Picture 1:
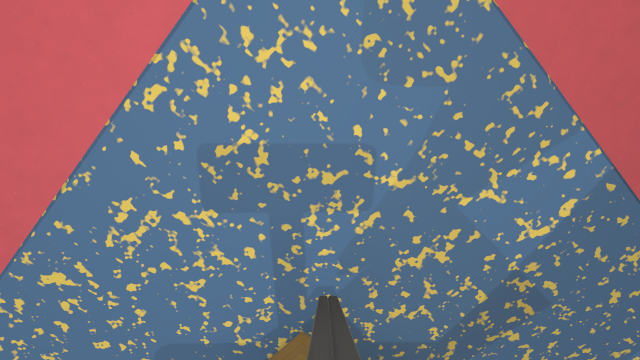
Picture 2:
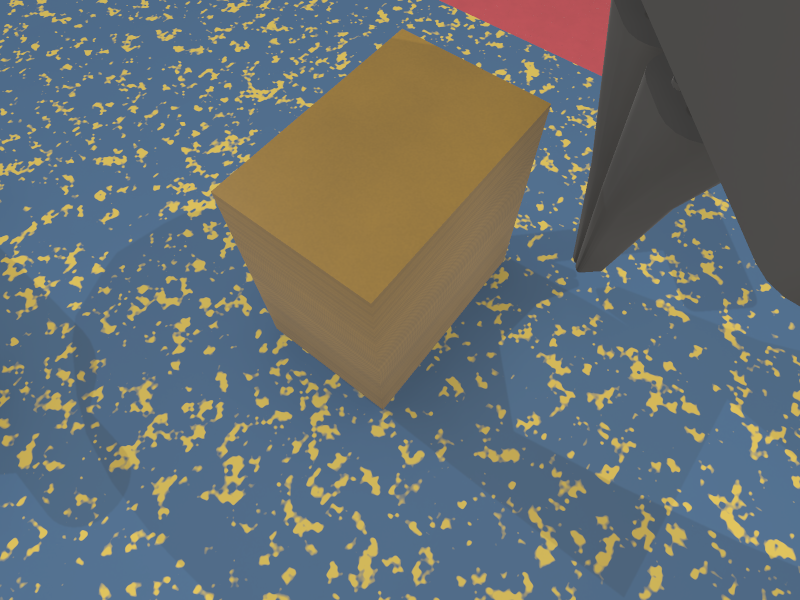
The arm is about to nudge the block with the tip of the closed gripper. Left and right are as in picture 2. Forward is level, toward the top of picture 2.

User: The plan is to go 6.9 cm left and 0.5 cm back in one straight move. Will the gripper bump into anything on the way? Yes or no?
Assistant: Yes
